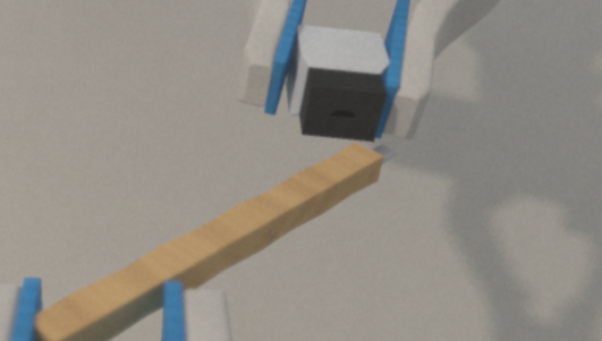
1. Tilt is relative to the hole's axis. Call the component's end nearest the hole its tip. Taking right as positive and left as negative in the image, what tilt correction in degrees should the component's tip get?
-38°
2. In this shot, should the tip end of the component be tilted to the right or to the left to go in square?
It should be tilted to the left.
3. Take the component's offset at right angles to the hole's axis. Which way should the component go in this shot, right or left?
It should go left.
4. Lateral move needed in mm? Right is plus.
-6.0 mm
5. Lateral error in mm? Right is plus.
6.0 mm
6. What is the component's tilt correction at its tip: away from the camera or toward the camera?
The tip needs 21° toward the camera.
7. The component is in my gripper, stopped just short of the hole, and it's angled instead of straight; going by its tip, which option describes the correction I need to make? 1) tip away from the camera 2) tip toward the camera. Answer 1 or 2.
2
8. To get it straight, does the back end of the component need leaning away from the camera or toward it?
Away from the camera
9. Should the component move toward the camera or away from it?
toward
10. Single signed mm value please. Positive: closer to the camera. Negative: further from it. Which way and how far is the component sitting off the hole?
-6.2
